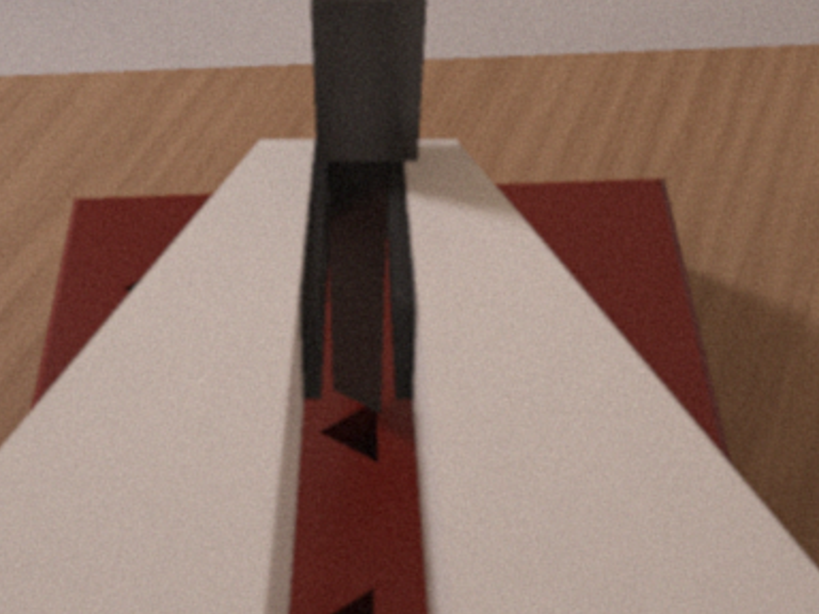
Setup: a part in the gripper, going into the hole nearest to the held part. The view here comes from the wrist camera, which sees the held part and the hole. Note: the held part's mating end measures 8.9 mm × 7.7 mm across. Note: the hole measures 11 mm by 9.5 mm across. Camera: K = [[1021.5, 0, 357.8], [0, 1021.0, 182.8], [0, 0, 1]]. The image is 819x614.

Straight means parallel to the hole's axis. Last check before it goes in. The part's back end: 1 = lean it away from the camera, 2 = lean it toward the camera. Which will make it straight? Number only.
2
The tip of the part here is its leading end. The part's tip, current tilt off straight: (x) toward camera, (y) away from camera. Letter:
x
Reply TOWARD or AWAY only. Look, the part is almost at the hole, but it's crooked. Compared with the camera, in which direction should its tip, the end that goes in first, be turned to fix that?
AWAY
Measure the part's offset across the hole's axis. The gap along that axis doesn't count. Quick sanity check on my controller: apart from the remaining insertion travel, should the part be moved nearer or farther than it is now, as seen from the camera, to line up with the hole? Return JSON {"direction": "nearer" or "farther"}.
{"direction": "nearer"}
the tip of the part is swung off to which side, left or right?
left
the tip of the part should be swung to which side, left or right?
right
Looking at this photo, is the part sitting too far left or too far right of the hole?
It's sitting too far right.
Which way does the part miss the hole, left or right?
right
